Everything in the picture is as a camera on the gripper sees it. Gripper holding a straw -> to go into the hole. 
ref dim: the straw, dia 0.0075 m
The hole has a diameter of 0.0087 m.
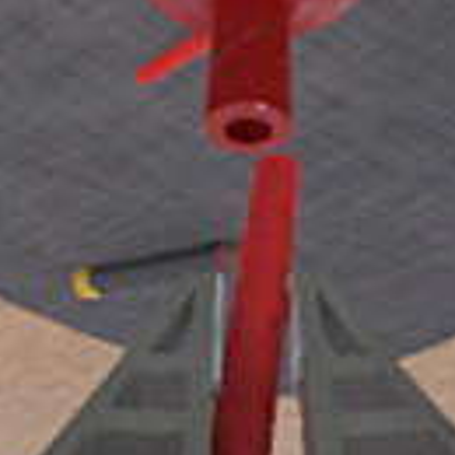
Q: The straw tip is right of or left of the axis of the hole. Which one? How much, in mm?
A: 4.9 mm right
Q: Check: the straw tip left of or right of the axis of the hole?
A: Right
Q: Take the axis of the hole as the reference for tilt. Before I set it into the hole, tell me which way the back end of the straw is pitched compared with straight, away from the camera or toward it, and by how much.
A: Toward the camera by 12°
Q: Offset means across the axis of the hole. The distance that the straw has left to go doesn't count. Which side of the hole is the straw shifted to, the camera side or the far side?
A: The camera side, 3.0 mm.
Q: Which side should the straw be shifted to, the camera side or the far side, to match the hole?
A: The far side, 3.0 mm.
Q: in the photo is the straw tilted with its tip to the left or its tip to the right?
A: right
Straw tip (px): [277, 169]
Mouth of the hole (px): [248, 131]
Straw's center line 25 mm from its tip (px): [262, 282]
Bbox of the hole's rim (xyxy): [223, 116, 273, 144]
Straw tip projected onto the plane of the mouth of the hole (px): [276, 121]
